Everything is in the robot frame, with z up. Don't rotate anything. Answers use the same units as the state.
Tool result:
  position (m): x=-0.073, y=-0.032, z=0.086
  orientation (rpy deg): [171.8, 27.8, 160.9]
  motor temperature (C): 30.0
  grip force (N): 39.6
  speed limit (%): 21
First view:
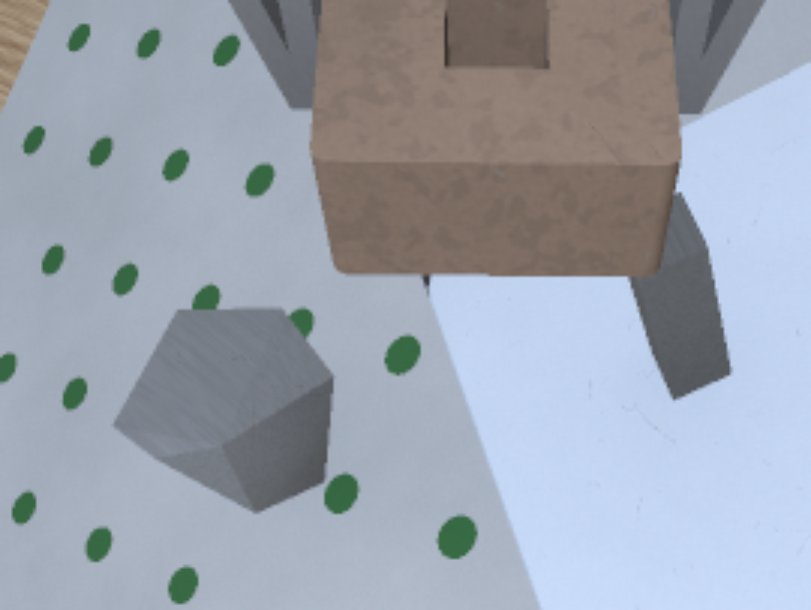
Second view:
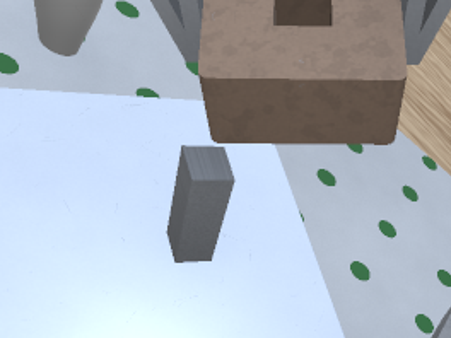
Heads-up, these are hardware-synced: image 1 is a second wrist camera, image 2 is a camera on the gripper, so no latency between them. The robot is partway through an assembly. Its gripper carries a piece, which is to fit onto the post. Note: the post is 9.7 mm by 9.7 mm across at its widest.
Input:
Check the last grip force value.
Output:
39.6 N
